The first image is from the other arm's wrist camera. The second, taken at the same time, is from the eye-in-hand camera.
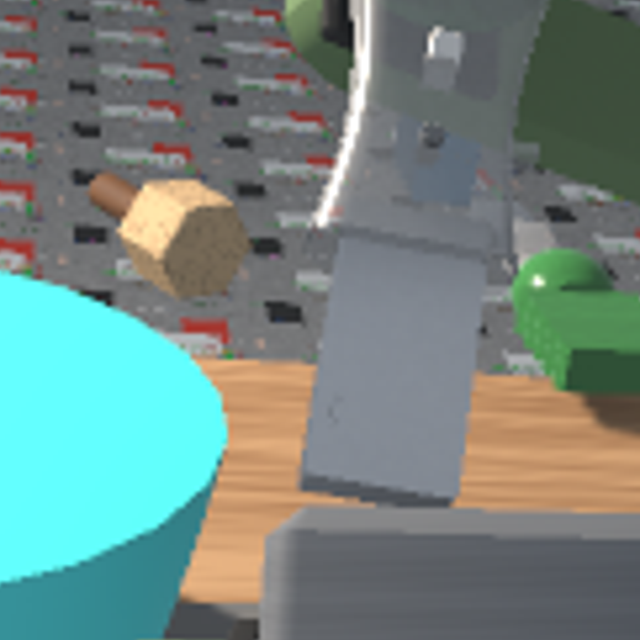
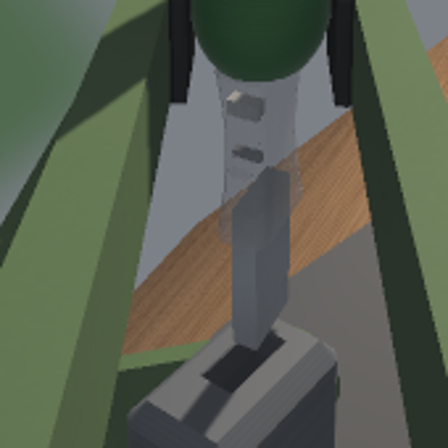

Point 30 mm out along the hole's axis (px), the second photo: (245,128)
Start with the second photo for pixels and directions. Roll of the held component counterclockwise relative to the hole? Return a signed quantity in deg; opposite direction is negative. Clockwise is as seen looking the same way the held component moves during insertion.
+10
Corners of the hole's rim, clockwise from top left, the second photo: (201,375), (255,326), (284,341), (231,392)
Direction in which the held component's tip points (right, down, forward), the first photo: [-0.13, 0.90, -0.42]
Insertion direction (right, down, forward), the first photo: [-0.04, 0.93, -0.38]
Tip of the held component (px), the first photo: (376,495)
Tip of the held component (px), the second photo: (261,321)
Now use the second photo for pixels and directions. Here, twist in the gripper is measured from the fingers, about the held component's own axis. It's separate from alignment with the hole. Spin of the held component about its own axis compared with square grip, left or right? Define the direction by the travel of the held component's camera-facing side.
Left
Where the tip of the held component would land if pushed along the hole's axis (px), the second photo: (261,335)
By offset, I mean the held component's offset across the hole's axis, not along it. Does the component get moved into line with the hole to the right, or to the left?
left
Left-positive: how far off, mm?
-2.1 mm
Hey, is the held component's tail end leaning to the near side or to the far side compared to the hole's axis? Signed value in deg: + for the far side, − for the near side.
-6
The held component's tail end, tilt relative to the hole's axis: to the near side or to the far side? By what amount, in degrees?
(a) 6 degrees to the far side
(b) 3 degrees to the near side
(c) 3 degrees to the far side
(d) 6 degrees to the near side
d
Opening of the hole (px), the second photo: (244,357)
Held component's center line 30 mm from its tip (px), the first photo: (437,74)
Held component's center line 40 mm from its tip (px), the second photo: (261,32)
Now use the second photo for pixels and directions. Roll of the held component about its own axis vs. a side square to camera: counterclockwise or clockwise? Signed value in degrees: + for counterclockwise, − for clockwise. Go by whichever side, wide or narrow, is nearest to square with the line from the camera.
-26
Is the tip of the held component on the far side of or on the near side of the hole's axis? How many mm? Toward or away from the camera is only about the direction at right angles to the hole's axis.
Far side, 4.0 mm
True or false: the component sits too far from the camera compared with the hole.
True
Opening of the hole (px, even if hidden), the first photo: (449,532)
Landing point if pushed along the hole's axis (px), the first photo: (375,526)
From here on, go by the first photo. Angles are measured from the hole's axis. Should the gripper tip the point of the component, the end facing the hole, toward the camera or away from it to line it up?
Away from it
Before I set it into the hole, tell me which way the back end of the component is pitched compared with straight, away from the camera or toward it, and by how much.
Away from the camera by 3°
